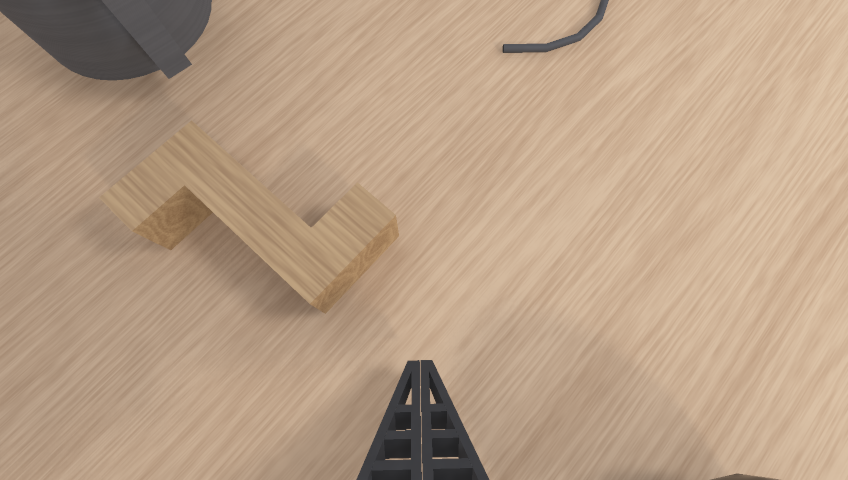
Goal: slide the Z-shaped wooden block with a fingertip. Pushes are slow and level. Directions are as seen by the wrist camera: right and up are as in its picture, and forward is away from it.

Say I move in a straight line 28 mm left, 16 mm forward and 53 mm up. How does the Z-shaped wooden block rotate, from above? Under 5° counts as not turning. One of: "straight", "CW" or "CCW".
CCW
